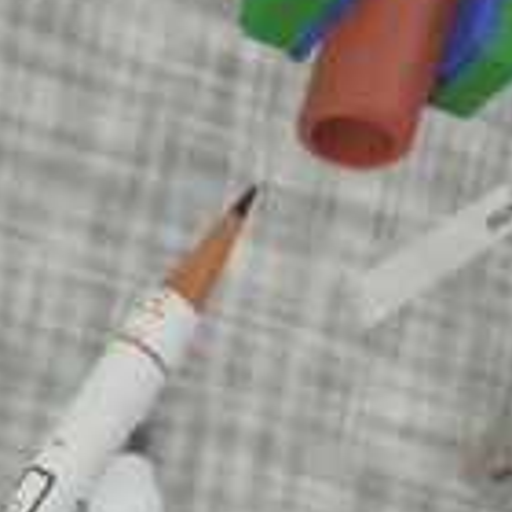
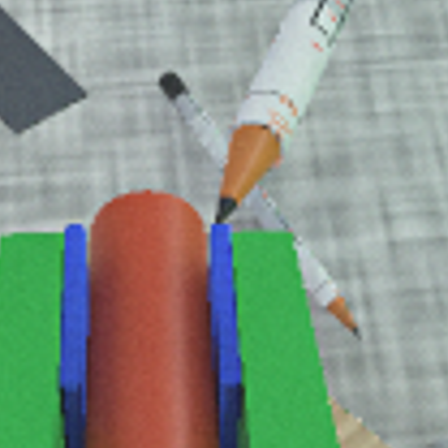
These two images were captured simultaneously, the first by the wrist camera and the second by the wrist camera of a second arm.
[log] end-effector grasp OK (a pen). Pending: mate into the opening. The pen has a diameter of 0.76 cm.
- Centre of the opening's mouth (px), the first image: (352, 140)
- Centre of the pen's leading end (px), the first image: (255, 187)
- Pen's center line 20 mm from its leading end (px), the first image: (150, 345)
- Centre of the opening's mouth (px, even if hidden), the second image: (147, 233)
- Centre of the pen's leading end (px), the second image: (218, 223)
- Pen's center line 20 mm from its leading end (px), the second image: (264, 125)
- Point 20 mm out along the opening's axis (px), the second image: (145, 124)
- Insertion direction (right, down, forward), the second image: [0.08, 0.74, -0.67]
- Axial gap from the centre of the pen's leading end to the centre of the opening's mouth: 6 mm
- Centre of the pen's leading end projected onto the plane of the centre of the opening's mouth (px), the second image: (220, 257)
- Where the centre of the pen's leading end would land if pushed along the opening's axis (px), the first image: (271, 130)

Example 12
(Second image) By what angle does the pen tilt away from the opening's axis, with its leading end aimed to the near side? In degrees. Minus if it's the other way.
1

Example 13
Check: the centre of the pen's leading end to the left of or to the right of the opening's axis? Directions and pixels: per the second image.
Right

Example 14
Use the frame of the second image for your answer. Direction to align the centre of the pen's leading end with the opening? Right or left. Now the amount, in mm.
8 mm left

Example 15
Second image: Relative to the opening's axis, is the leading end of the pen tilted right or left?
Left

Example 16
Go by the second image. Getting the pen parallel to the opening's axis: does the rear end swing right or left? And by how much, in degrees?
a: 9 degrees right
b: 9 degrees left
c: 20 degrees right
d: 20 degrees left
d

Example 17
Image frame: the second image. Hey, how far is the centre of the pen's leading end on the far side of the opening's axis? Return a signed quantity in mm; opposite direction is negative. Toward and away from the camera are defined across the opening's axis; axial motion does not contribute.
4

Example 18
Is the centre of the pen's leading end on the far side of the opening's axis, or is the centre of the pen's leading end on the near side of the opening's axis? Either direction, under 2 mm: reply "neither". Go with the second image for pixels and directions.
Far side
